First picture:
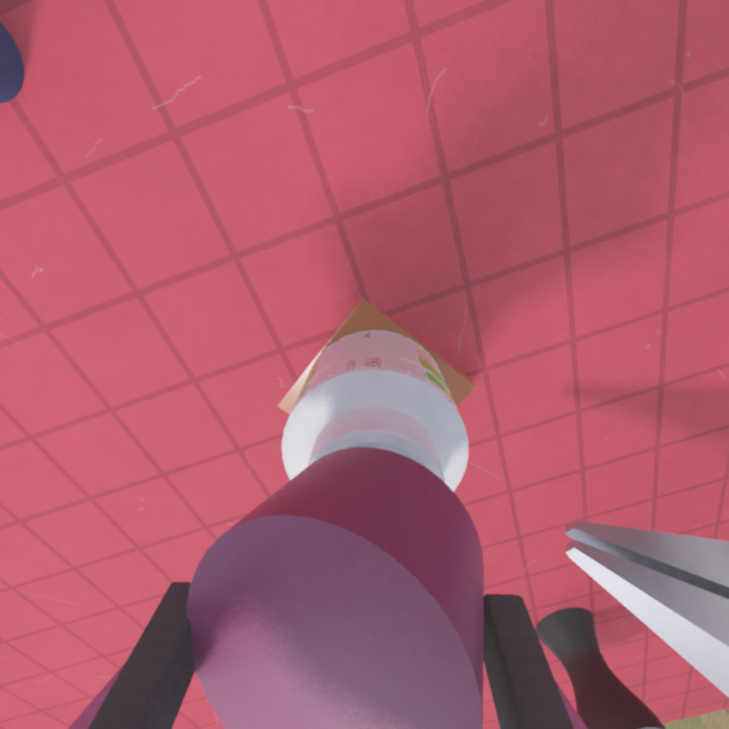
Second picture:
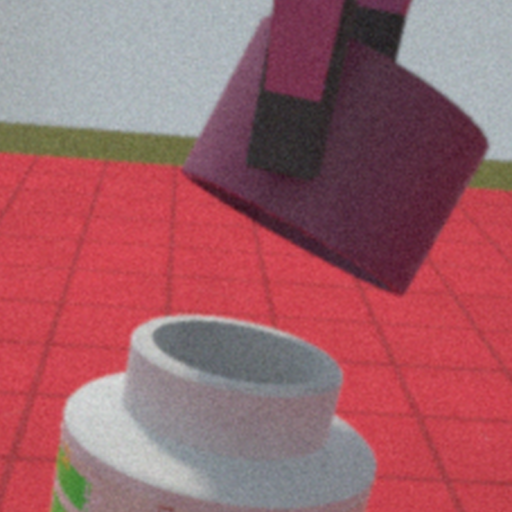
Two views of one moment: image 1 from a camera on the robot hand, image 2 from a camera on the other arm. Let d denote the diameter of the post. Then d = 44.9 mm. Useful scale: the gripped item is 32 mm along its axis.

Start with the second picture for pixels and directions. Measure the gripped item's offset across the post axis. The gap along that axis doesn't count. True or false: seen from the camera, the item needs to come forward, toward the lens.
False
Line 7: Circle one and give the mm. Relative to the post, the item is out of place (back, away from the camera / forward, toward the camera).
Forward, toward the camera, 1.2 mm
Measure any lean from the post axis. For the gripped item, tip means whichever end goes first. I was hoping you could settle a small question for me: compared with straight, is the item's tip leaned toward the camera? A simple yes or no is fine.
Yes
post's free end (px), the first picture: (374, 491)
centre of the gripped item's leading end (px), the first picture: (374, 547)
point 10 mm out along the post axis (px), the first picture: (374, 516)
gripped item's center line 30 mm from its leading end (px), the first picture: (318, 658)
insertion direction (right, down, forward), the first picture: [0.03, -0.37, 0.93]
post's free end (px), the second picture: (239, 350)
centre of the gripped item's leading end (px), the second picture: (292, 235)
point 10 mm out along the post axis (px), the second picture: (248, 304)
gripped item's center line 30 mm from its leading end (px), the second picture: (368, 98)
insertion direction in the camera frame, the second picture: [-0.19, 0.90, 0.39]
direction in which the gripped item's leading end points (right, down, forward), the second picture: [-0.48, 0.86, 0.14]
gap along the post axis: 25.9 mm
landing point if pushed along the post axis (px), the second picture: (265, 357)
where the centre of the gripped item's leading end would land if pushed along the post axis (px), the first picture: (374, 476)
